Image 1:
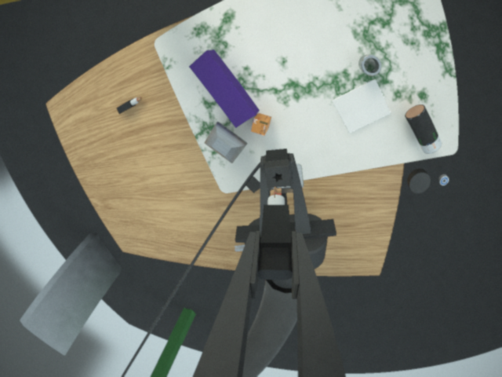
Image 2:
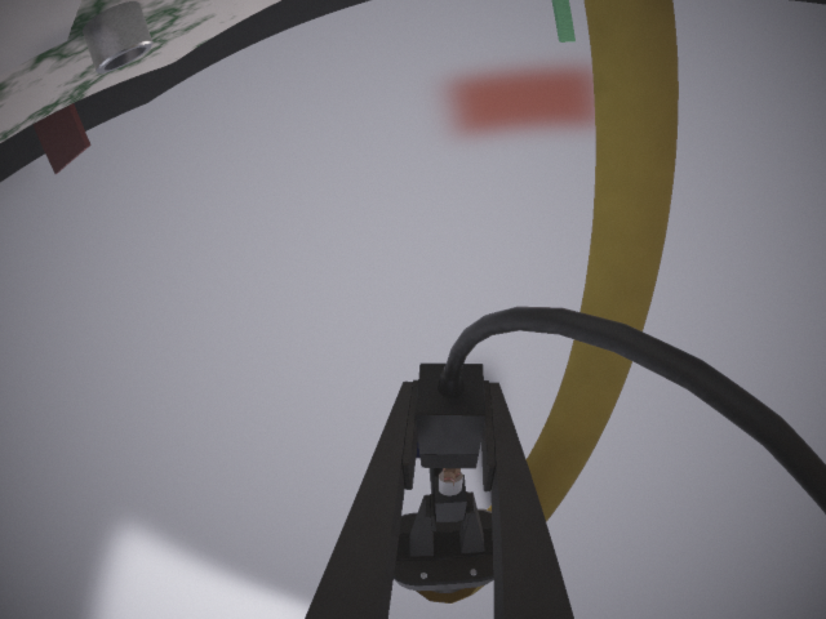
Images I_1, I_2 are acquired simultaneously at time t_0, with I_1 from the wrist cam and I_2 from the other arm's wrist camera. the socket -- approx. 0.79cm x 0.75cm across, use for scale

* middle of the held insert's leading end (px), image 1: (276, 190)
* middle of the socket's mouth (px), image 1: (277, 177)
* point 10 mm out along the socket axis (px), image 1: (278, 184)
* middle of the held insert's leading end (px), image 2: (451, 466)
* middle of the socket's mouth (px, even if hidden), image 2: (449, 445)
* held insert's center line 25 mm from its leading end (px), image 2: (450, 489)
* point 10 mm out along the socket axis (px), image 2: (449, 458)
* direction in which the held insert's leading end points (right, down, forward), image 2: [-0.06, -0.74, -0.67]
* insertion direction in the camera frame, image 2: [-0.06, -0.74, -0.67]
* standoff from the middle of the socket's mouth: 21.2 mm
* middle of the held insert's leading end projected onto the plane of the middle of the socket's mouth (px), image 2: (452, 441)
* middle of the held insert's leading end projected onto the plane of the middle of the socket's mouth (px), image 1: (276, 175)
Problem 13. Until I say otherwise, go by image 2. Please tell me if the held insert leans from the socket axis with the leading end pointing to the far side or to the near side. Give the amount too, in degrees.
0 degrees
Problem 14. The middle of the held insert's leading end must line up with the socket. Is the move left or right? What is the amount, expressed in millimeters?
1.0 mm left
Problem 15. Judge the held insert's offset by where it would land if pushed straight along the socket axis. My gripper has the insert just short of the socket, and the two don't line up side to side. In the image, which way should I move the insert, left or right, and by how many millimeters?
Left, 1.0 mm
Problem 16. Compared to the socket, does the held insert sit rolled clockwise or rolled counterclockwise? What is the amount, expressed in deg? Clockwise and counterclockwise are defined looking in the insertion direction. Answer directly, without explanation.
6 degrees clockwise
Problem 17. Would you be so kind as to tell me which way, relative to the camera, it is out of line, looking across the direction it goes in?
Away from the camera
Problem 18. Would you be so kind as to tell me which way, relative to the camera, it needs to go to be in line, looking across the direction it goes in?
Toward the camera
